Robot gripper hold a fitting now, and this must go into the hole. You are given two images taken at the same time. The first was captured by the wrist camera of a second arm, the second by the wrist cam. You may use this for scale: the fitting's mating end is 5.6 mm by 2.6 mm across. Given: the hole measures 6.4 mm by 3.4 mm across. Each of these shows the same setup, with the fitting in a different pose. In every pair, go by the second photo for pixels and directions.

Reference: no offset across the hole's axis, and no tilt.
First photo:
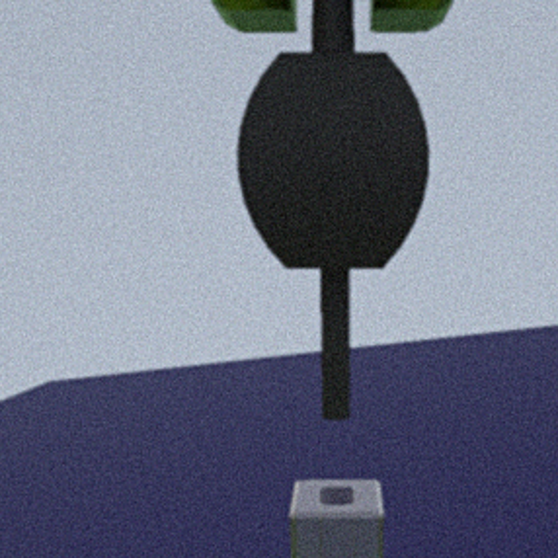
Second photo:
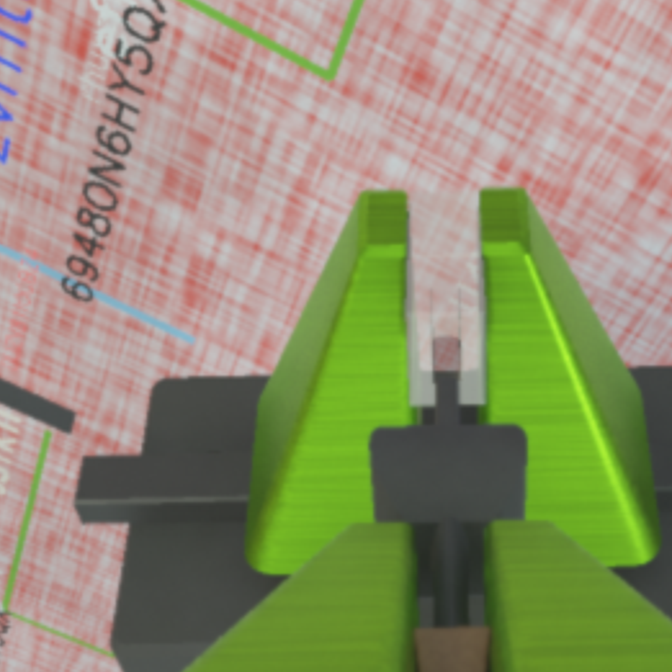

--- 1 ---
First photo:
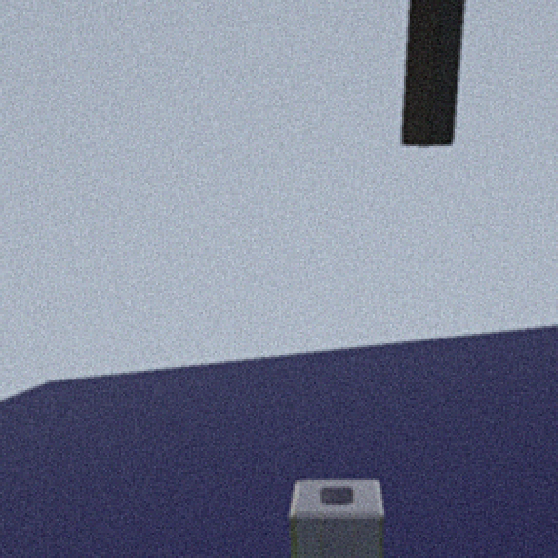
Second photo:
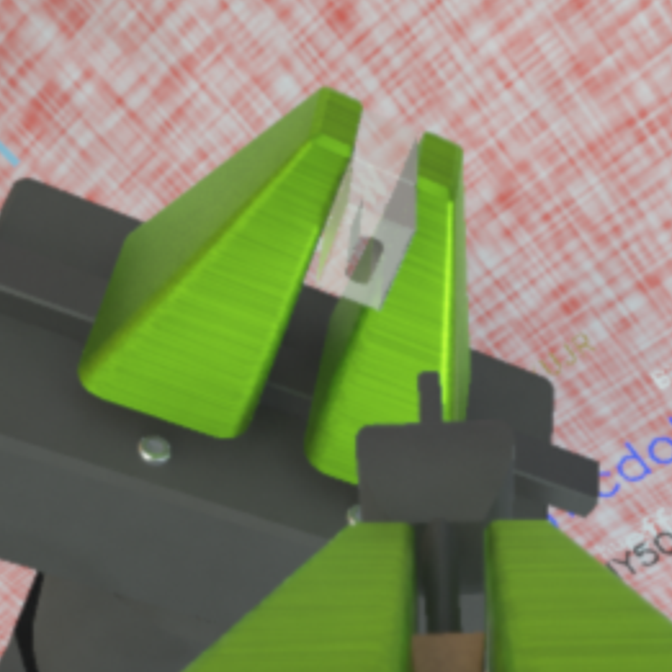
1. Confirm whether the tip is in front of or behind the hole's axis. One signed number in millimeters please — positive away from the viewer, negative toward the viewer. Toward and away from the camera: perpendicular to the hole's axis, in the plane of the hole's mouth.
0.1
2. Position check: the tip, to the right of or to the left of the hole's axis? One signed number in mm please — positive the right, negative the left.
8.2
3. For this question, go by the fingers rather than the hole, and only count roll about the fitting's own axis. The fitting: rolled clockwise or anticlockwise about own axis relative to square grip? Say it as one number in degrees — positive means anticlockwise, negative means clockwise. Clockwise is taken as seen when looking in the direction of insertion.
0
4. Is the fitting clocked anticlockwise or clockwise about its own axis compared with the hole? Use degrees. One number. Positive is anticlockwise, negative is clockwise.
25
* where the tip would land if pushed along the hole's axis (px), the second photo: [430, 265]
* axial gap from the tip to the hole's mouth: 29.0 mm

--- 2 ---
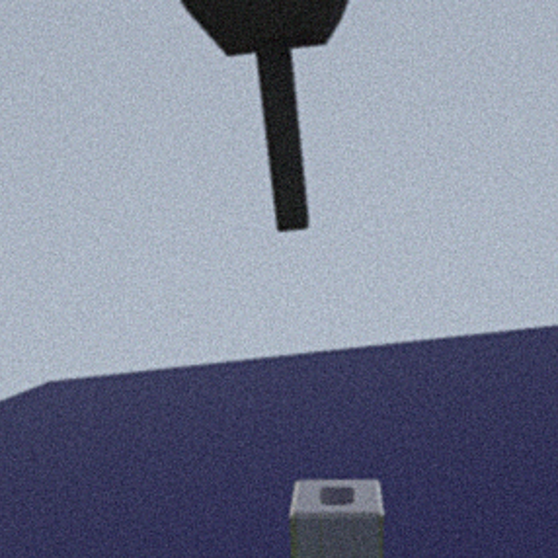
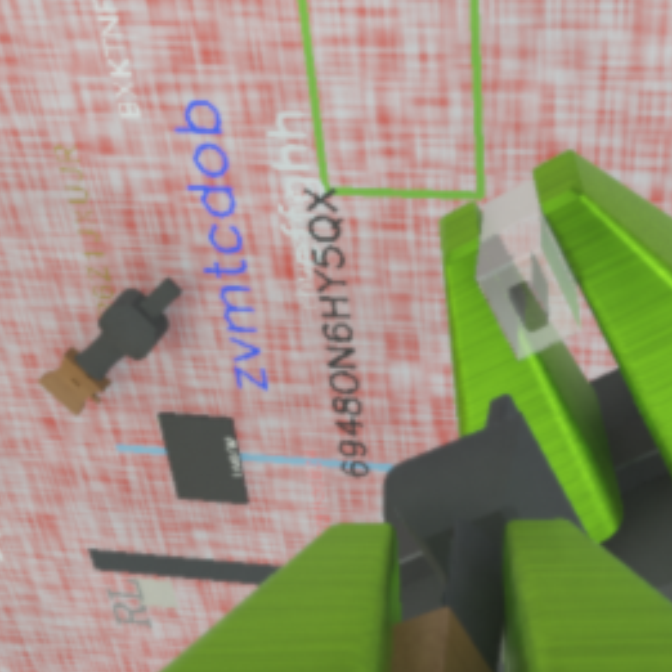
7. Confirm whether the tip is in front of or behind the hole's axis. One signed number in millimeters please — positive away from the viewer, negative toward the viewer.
3.7
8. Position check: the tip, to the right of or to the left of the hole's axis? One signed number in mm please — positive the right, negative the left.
-1.8
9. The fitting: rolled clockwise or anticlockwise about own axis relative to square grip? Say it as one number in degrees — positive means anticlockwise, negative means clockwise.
28
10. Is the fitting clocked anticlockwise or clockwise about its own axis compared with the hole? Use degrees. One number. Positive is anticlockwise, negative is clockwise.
0
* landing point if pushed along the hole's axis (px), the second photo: [513, 335]
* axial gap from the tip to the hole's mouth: 22.9 mm

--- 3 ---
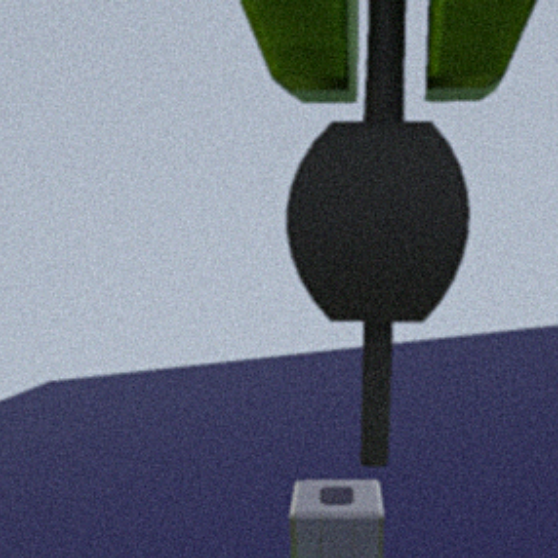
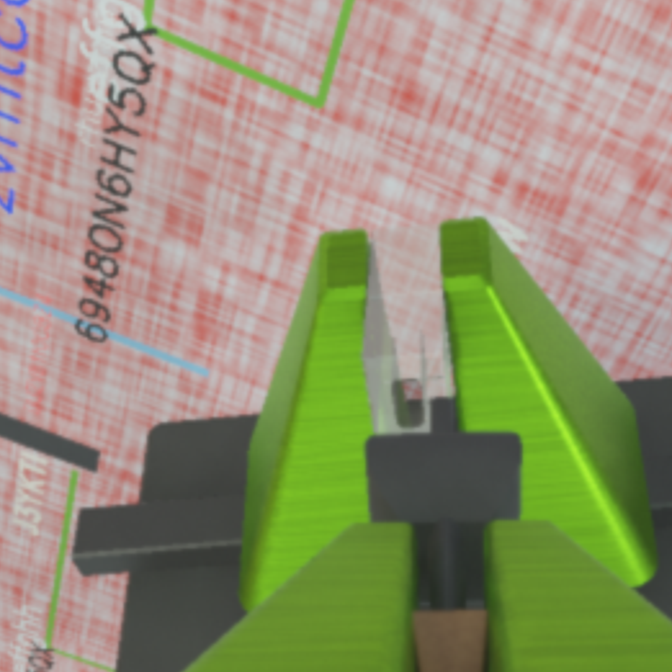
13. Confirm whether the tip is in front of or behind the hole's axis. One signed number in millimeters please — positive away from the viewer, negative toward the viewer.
-0.2
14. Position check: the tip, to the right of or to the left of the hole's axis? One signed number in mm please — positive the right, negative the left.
3.6
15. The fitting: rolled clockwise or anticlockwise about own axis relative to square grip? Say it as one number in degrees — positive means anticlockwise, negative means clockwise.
0
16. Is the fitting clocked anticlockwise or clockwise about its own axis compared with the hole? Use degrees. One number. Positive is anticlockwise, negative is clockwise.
-4
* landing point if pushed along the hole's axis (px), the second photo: [441, 402]
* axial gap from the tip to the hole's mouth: 3.3 mm

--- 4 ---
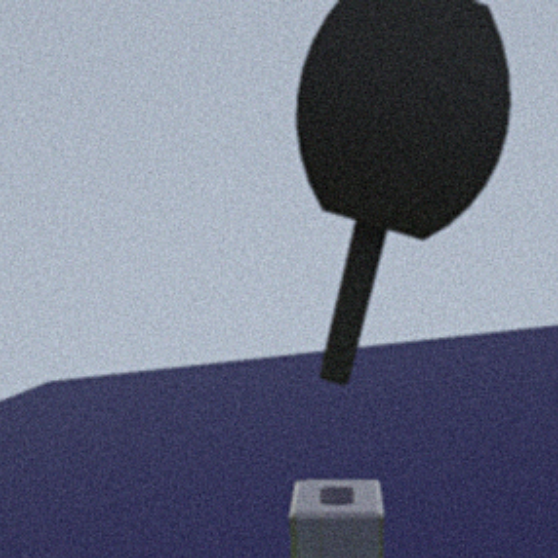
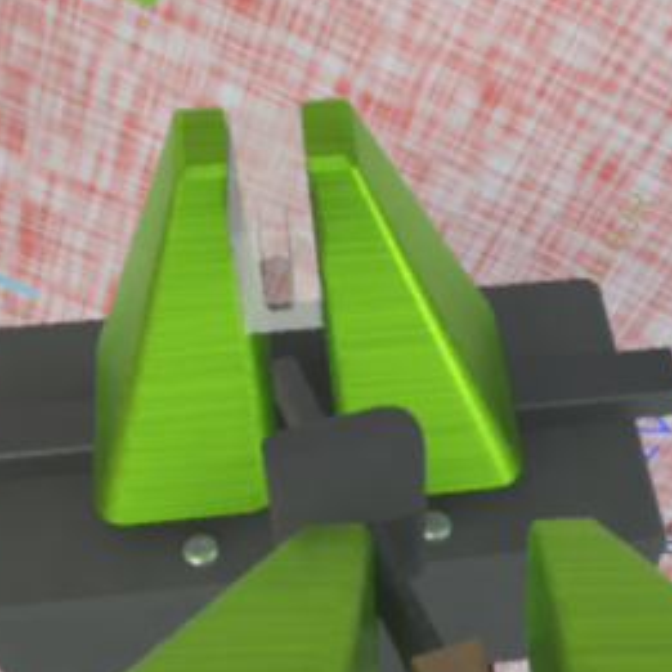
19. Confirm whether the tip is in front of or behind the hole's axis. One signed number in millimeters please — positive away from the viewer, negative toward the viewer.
4.0
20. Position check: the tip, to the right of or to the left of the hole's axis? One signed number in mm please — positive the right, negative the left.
0.2
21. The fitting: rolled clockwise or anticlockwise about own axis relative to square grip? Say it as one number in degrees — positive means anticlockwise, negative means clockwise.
-2
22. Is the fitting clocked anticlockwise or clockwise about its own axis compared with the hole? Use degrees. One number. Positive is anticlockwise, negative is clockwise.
0
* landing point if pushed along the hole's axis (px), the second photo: [281, 317]
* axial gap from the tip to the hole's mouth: 11.8 mm
